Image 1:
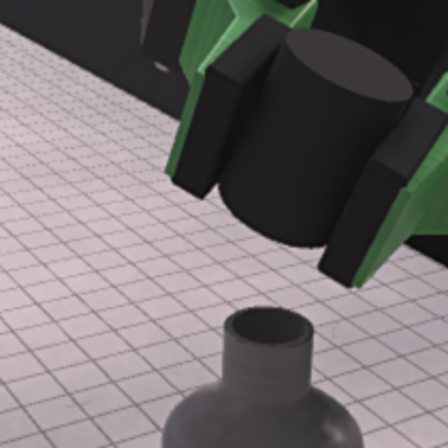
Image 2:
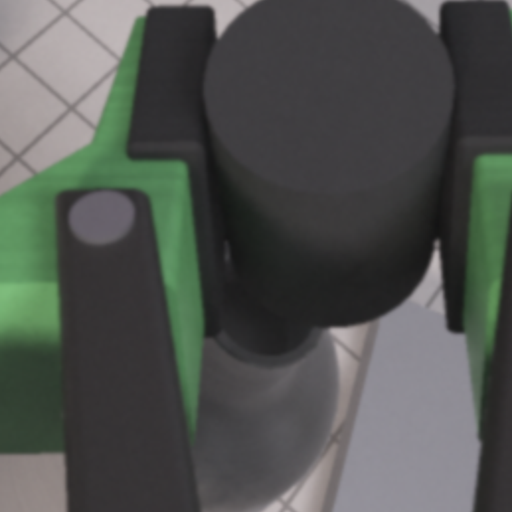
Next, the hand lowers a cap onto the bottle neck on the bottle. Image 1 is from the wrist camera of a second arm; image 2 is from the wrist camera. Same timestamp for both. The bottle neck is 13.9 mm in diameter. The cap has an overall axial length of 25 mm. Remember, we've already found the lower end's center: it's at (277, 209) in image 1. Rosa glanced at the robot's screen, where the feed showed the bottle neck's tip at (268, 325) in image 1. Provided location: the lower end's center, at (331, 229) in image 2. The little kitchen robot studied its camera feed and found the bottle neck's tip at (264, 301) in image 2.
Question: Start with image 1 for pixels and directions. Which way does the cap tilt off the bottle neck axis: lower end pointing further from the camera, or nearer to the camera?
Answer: Further

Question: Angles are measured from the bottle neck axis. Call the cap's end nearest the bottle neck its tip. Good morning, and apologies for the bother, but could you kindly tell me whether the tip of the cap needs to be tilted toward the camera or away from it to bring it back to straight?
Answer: Toward

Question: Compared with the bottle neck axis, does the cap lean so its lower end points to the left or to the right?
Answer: Left

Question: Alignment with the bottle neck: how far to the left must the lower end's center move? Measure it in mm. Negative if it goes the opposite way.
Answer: 0

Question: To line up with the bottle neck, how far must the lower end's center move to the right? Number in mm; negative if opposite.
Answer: 0

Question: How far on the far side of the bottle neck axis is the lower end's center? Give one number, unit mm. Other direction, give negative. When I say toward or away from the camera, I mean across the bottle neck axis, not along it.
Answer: 1
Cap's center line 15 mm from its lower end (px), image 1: (318, 125)
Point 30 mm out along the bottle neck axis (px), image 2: (380, 169)
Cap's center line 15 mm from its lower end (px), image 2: (329, 148)
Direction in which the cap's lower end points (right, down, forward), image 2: [0.03, 0.60, 0.80]
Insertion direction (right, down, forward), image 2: [-0.35, 0.55, 0.76]
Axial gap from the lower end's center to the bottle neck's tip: 19 mm
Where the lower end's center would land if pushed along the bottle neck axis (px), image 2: (263, 306)
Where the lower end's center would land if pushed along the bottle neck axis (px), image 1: (271, 324)

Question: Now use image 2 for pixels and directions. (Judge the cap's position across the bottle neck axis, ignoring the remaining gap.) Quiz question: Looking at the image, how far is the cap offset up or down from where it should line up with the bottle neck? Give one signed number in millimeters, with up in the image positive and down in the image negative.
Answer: -1 mm

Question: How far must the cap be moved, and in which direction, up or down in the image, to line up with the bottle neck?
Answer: 1 mm up
